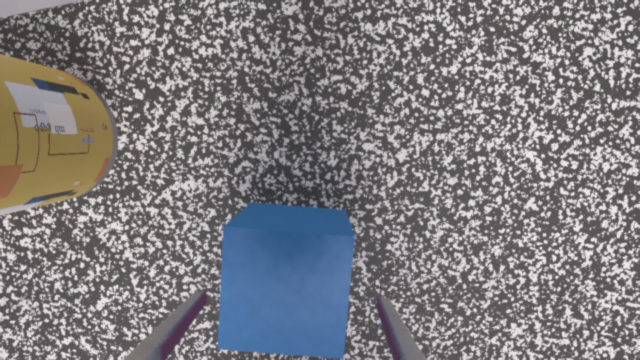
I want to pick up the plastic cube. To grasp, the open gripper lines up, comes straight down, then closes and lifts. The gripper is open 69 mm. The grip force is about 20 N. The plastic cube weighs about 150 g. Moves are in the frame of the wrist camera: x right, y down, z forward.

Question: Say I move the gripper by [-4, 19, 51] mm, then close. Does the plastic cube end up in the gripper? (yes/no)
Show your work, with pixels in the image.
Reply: Open fingertips: [229, 299] and [353, 303]
Their height above the table: 15 mm
Way in: clear.
The fingers overlap it by 41 mm from their tips.
Width at the pads: 55 mm
Once gripped, the pads press on it head-on.
Weight: about 150 g
Center of mass: [290, 269], 24 mm horizontally from the middle of where it's gripped
The pads can hold that.
Answer: yes

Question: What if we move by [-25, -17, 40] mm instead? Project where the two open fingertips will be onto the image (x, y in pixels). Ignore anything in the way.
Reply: [184, 238] and [315, 242]

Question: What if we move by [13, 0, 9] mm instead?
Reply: [243, 289] and [402, 294]

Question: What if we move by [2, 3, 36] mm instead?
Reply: [235, 277] and [369, 282]

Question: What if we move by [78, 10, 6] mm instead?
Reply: [394, 314] and [556, 320]

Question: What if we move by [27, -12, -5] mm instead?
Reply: [270, 269] and [447, 275]

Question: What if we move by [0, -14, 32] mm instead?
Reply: [228, 245] and [365, 250]
